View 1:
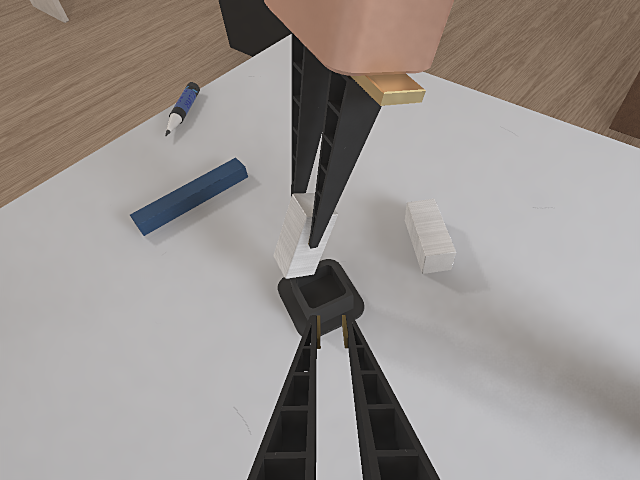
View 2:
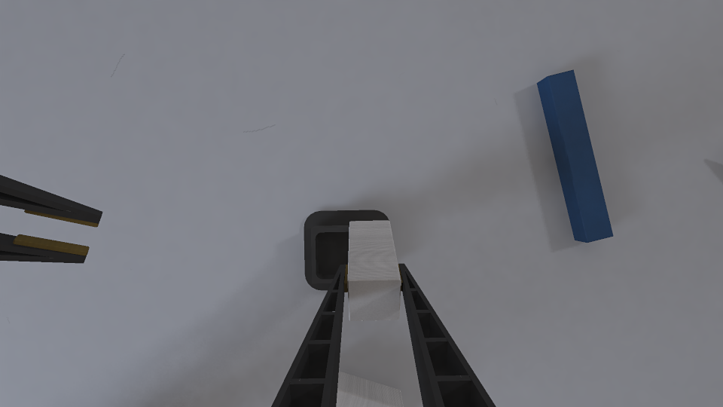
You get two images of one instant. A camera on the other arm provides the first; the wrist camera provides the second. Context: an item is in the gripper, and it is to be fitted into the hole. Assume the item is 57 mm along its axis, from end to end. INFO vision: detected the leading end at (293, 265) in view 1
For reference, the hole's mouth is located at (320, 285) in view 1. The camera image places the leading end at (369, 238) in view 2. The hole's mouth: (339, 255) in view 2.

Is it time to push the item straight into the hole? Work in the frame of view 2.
No. Swing the item's rear end 24° toward the top of the picture, pivoting on its leading end. Shift the item 19.2 mm left and 12.2 mm toward the bottom of the picture. Then guide it straight in.

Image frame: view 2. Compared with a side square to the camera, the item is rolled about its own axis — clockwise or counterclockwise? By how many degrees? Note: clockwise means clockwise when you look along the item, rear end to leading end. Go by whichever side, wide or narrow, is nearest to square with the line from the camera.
clockwise, 3°
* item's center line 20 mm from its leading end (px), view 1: (300, 245)
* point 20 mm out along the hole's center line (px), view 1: (318, 270)
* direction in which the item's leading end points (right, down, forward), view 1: [-0.29, 0.73, 0.62]
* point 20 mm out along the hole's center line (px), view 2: (336, 261)
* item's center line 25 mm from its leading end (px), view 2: (371, 261)
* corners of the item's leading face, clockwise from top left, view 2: (350, 221), (389, 220), (388, 253), (351, 254)
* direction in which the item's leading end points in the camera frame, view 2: [-0.03, -0.42, 0.91]
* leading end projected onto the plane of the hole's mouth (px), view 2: (369, 236)
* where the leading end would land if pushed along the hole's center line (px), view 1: (295, 273)

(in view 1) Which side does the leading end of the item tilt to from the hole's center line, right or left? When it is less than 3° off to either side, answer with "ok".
left

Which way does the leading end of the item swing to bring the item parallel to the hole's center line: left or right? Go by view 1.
right
